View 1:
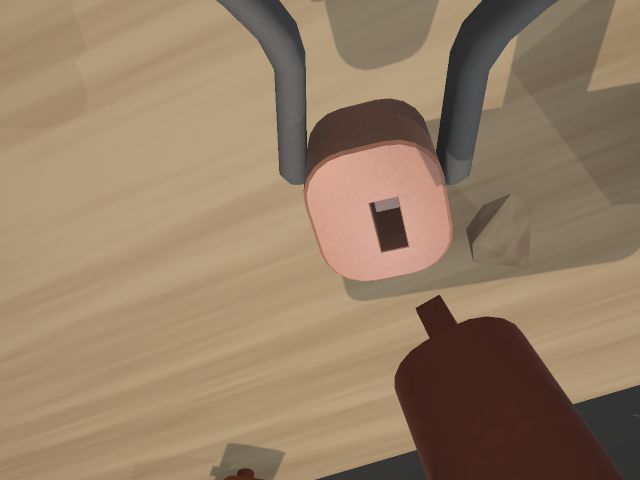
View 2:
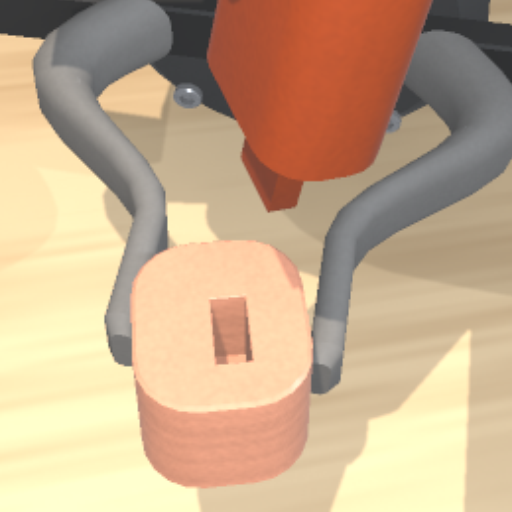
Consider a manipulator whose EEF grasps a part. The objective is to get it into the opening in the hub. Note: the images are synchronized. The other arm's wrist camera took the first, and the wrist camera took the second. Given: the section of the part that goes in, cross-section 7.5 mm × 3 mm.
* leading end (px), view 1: (440, 322)
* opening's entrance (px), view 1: (389, 225)
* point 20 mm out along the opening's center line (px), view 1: (404, 319)
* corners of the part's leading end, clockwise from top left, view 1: (414, 306), (438, 293), (465, 336), (442, 348)
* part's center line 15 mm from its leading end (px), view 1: (498, 431)
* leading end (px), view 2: (267, 183)
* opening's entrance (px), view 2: (230, 328)
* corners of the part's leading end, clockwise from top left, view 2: (239, 158), (266, 154), (295, 209), (267, 214)
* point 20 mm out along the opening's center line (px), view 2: (228, 208)
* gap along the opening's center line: 22.3 mm
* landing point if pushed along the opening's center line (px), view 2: (265, 319)
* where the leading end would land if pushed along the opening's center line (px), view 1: (415, 215)
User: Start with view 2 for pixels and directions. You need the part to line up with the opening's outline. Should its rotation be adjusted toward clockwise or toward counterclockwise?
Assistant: It should be adjusted toward clockwise.
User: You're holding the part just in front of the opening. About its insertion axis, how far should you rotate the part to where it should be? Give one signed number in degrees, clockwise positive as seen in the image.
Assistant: +16°
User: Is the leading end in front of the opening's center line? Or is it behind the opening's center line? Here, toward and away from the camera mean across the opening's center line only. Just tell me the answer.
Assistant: behind
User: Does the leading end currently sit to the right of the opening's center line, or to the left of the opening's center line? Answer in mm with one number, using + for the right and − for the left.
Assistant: 3.8
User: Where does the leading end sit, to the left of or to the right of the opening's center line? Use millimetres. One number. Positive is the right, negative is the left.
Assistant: 3.8
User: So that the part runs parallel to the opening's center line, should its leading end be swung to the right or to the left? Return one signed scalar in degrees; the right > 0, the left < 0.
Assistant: 10
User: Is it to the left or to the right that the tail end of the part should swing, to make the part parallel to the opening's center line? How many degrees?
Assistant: left, 10°
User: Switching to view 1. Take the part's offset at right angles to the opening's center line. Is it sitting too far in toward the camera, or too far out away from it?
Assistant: Too far in toward the camera
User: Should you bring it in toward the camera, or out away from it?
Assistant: Out away from it
